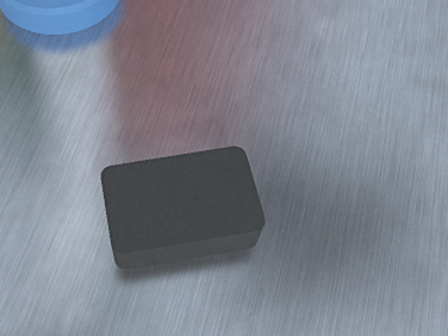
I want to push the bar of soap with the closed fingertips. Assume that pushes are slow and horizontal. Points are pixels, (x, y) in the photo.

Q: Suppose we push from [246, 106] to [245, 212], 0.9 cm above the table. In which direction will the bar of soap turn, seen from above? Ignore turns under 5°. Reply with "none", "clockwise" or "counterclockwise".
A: clockwise

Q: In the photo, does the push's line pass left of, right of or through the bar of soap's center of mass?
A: Right of it

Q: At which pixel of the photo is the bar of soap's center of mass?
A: [180, 207]
